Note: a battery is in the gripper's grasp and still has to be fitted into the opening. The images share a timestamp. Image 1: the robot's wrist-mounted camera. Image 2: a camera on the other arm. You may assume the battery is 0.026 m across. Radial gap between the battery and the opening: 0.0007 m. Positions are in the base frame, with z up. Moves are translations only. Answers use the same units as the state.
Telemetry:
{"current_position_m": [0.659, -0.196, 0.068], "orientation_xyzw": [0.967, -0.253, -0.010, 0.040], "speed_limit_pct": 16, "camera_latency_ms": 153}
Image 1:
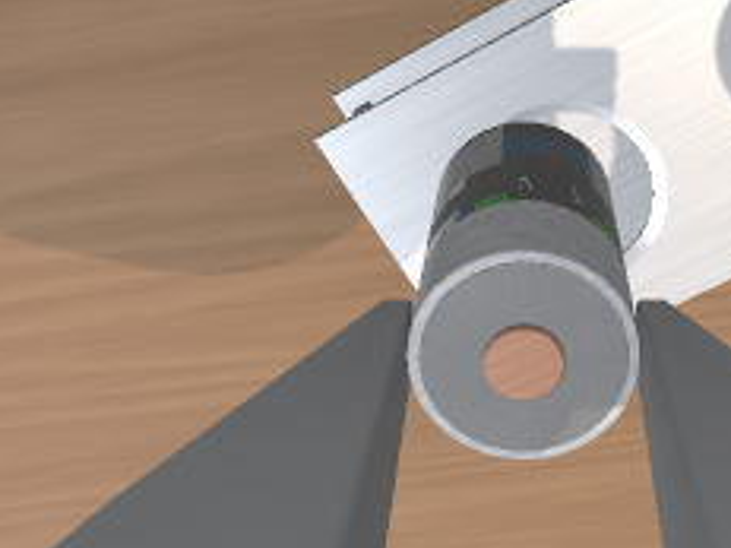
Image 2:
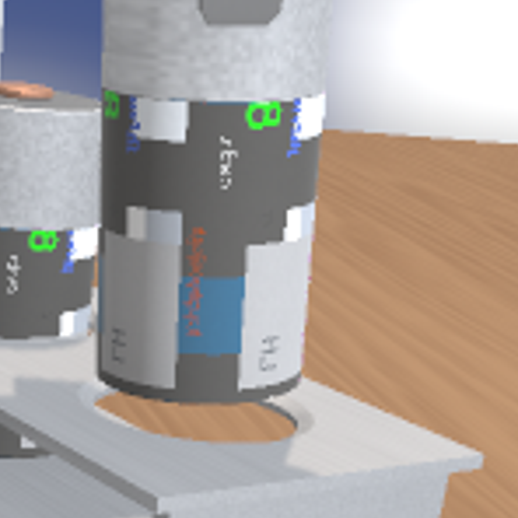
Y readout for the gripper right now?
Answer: -0.196 m

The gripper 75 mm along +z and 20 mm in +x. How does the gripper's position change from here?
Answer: [0.020, 0.000, 0.075]
